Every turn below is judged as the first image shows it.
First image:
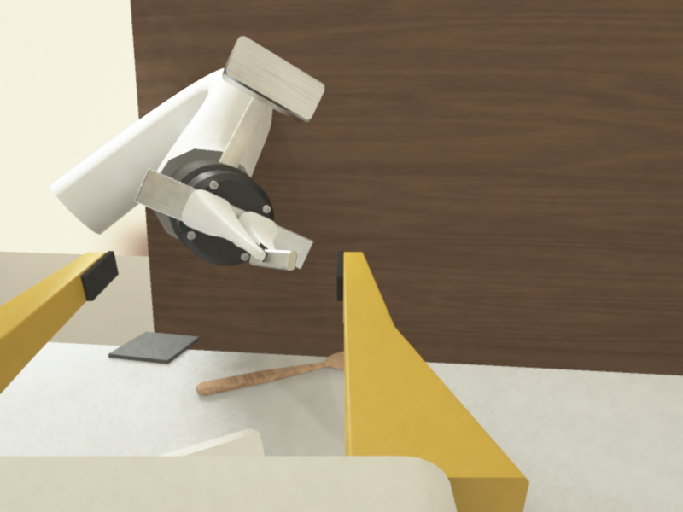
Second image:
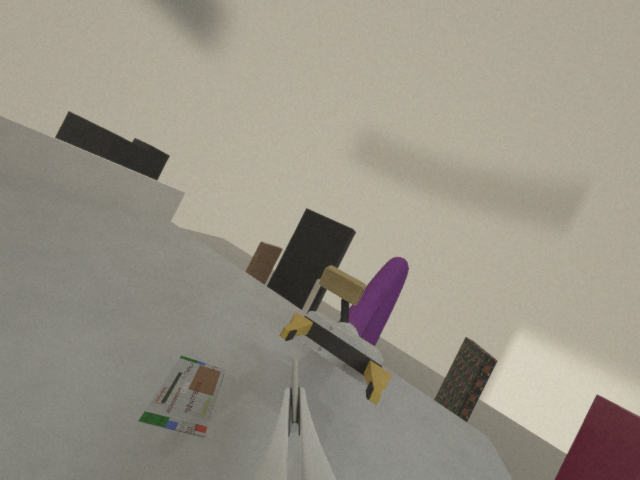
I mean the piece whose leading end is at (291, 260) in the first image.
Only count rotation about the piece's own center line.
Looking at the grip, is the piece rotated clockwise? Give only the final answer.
No
